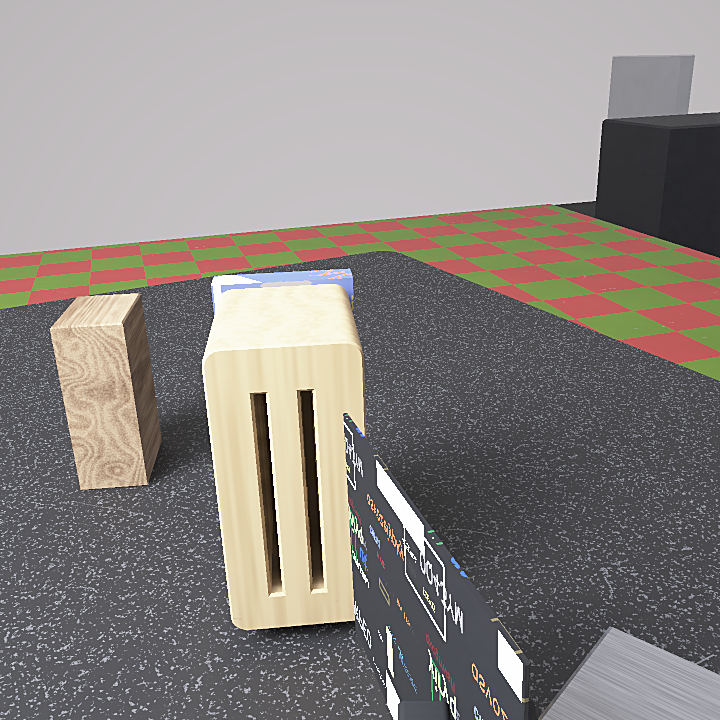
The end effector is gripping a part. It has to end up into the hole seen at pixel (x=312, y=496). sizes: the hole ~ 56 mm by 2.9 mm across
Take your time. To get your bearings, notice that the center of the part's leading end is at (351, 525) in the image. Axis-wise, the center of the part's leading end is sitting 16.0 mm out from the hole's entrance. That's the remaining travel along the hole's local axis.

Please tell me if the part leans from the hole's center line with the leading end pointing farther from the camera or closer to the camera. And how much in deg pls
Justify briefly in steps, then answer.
Leading end at (351, 525)
50 mm back along its center line: (425, 665)
If it were straight, that would be at (375, 696)
The difference has a component of 20.2 px closer to the camera
At about 4.68 px/mm, that's 20.2 / 4.68 = 4.3 mm
Its back end leans asin(4.3 / 50) = 5° that way, so its leading end points farther from the camera
Answer: 5° farther
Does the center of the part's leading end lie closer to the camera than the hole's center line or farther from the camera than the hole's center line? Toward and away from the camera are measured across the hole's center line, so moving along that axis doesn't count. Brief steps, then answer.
Leading end at (351, 525), hole at (312, 496)
Gap along the axis ≈ 16.0 mm
Pushed straight in, it lands at (346, 488)
Its miss has a component of 4.7 px closer to the camera
Scale that way ≈ 3.54 px/mm
Offset = 4.7 / 3.54 = 1.3 mm
Answer: Closer
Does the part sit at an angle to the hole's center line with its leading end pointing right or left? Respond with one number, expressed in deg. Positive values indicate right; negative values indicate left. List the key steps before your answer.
Leading end at (351, 525)
50 mm back along its center line: (425, 665)
If it were straight, that would be at (375, 696)
The difference has a component of 52.2 px right
At about 6.06 px/mm, that's 52.2 / 6.06 = 8.6 mm
Its back end leans asin(8.6 / 50) = 10° that way, so its leading end points left
Answer: -10
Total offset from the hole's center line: 8.4 mm
